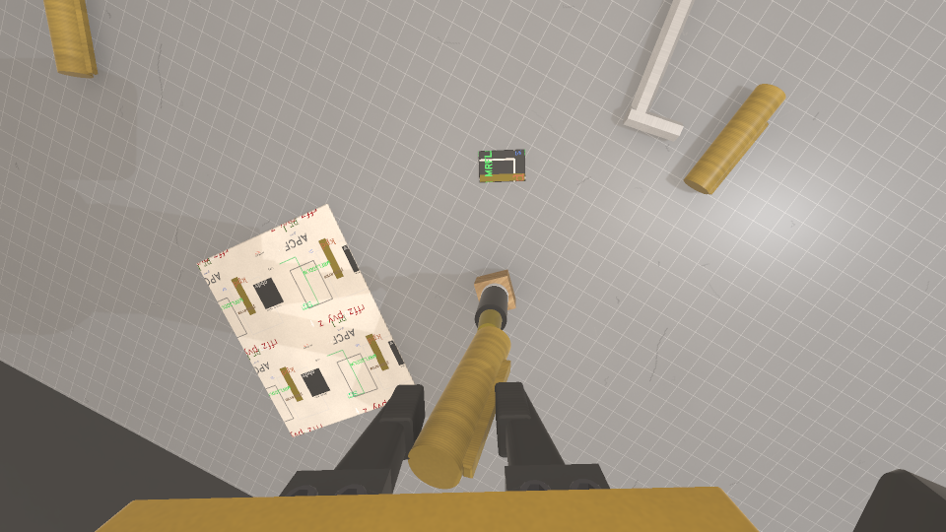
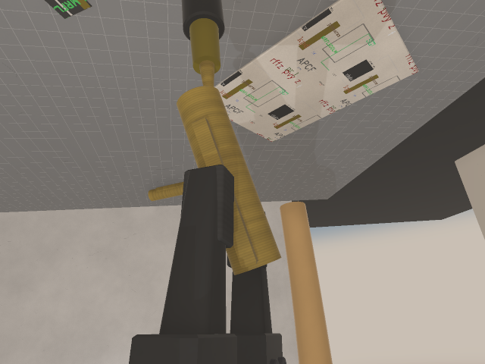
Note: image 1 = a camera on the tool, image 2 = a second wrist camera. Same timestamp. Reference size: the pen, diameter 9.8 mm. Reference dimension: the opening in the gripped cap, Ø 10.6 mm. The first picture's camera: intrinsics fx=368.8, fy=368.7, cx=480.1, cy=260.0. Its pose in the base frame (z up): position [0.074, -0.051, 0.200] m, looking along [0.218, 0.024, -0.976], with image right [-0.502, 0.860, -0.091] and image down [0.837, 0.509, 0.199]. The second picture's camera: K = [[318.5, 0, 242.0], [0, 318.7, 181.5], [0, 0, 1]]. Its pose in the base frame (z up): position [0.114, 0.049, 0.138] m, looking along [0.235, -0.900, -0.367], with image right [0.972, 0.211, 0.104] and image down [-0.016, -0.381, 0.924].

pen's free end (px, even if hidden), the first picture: (486, 344)
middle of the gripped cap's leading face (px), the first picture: (492, 342)
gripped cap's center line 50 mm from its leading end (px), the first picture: (436, 463)
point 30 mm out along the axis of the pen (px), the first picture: (478, 389)
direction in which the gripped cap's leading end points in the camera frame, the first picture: [0.29, -0.37, 0.88]
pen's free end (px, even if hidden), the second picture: (209, 91)
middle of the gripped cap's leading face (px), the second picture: (198, 98)
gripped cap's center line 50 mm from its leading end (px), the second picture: (256, 261)
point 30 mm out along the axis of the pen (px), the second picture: (216, 182)
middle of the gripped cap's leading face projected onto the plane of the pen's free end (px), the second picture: (197, 89)
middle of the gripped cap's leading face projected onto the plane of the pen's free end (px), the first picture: (493, 338)

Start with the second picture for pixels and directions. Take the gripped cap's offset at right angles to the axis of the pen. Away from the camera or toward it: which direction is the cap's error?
Toward the camera.

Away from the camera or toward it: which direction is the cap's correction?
Away from the camera.

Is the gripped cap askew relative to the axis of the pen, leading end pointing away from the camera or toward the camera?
toward

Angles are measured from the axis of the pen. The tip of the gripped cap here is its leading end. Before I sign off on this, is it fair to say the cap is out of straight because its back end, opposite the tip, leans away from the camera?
Yes

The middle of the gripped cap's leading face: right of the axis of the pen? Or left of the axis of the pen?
left

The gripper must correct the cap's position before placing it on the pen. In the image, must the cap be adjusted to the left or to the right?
To the right

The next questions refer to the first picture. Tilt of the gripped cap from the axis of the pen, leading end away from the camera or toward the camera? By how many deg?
toward, 12°

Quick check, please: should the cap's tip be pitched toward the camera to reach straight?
No

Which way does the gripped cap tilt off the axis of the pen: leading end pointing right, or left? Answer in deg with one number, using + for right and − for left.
+10

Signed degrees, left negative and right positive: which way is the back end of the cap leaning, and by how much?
-10°
